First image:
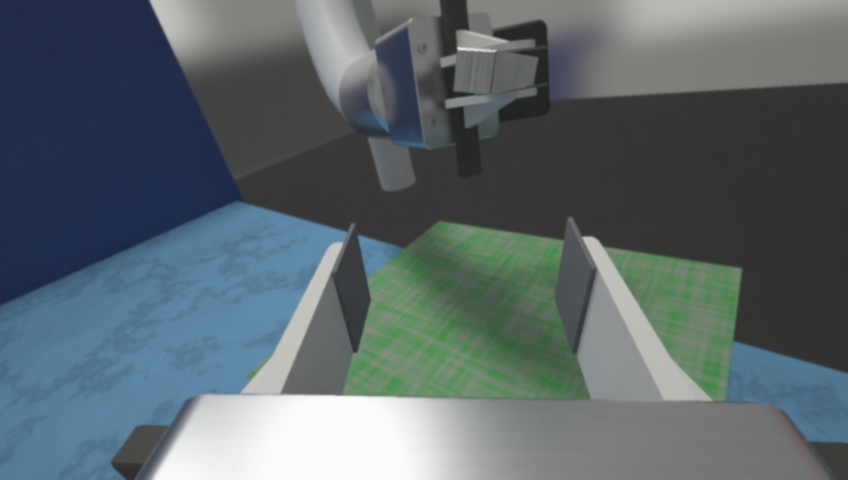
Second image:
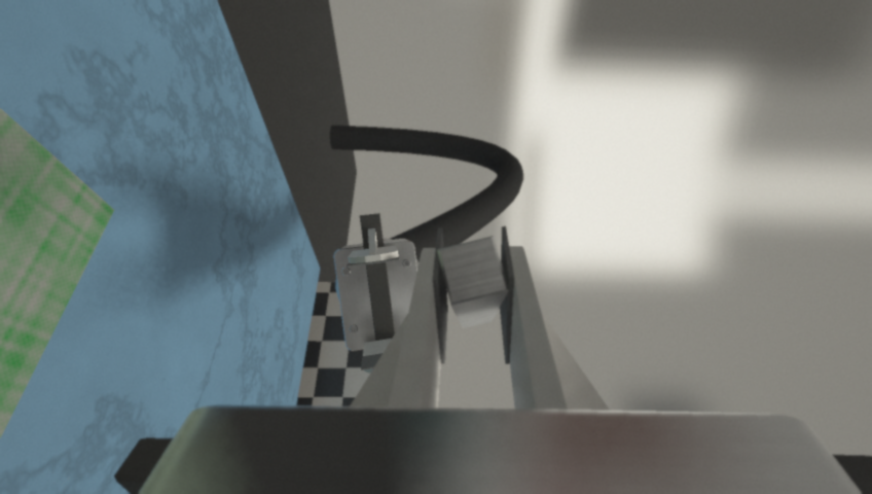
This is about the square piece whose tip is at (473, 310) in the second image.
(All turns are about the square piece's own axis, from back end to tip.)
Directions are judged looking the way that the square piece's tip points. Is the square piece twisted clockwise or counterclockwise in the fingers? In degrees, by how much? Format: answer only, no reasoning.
counterclockwise, 13°

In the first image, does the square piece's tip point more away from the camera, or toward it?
toward

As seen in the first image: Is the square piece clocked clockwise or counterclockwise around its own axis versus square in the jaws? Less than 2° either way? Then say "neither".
clockwise

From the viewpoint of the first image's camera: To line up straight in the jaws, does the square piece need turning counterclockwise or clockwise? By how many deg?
counterclockwise, 13°

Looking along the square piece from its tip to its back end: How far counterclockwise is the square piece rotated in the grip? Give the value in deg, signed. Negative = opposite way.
-13
